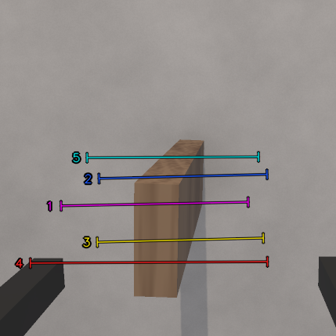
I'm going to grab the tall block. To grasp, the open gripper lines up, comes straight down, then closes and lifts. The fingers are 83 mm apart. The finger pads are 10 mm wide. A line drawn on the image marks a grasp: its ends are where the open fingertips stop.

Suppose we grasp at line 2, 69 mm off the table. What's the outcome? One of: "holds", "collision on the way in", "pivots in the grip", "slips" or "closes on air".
holds
